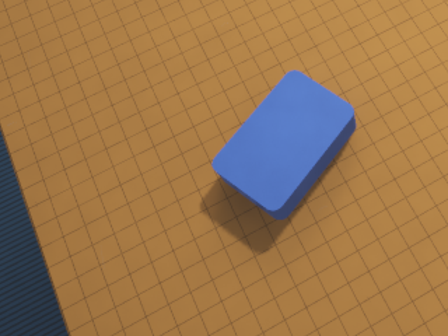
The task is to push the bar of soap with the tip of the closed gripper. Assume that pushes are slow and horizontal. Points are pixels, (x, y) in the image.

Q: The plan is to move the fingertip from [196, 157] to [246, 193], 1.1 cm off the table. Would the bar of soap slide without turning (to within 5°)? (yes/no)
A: no
